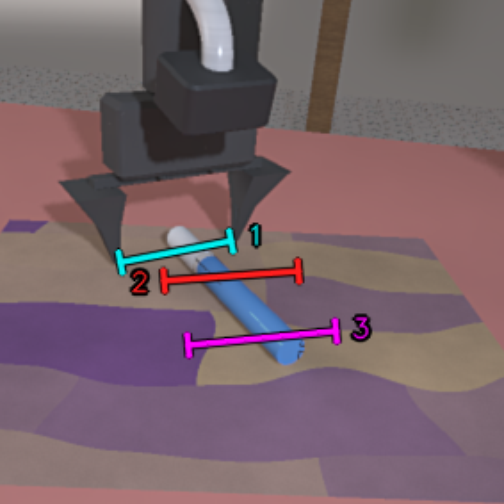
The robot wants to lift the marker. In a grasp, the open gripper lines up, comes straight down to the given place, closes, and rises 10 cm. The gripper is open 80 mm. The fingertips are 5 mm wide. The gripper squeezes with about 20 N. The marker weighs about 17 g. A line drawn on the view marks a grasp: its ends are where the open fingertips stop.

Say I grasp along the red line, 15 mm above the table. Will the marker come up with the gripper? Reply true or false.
false
